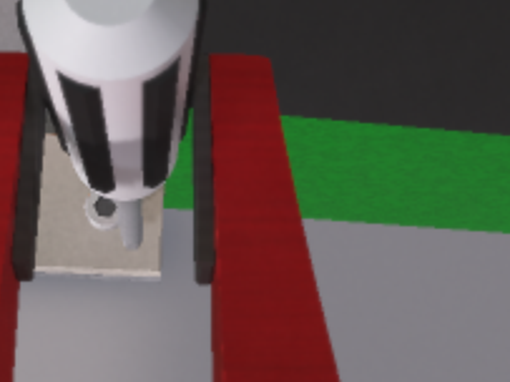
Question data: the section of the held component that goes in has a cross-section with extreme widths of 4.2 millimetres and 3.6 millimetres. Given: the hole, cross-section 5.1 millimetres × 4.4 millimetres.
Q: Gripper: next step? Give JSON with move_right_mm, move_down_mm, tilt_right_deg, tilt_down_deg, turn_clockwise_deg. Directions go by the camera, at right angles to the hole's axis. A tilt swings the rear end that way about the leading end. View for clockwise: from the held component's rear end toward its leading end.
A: {"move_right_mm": -5.6, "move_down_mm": -7.5, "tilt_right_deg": 0, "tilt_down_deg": 0, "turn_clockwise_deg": 2}
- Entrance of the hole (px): [105, 206]
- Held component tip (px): [132, 240]
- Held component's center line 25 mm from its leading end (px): [130, 222]
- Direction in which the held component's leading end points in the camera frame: [0.02, 0.28, 0.96]
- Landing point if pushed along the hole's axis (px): [132, 242]
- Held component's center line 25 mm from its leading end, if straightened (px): [130, 222]
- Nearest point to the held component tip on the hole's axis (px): [104, 203]
